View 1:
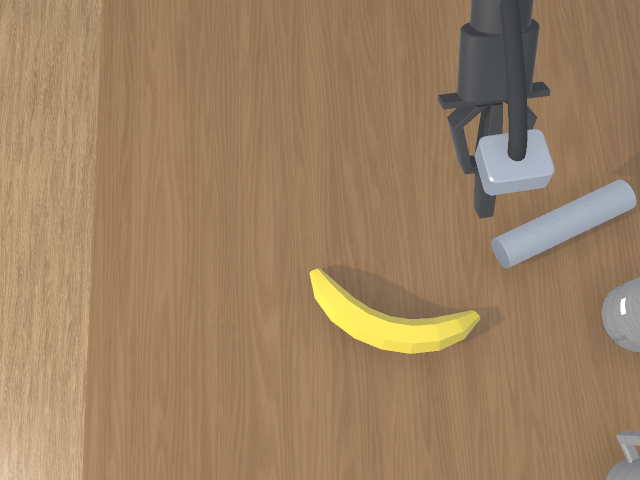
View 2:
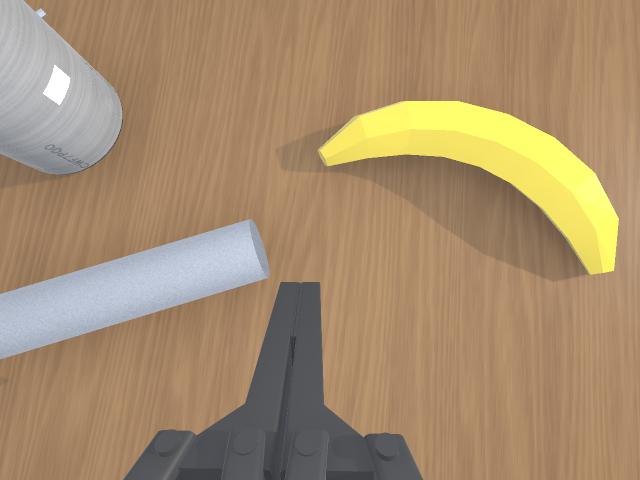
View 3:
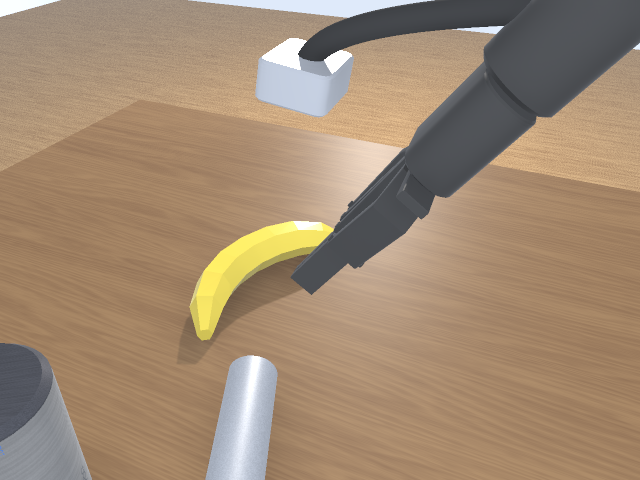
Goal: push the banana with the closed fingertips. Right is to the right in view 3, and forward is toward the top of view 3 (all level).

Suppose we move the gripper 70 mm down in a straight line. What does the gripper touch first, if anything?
Nothing
